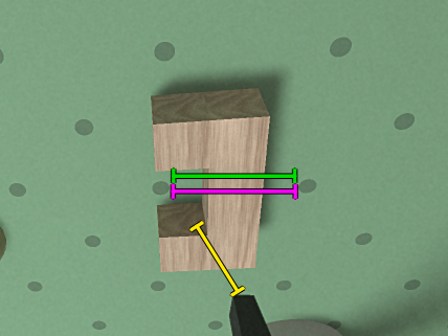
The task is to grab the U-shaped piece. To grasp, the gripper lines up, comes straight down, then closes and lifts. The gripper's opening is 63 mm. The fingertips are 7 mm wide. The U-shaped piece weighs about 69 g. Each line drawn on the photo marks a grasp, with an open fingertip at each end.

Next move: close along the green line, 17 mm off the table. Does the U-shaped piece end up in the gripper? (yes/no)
yes
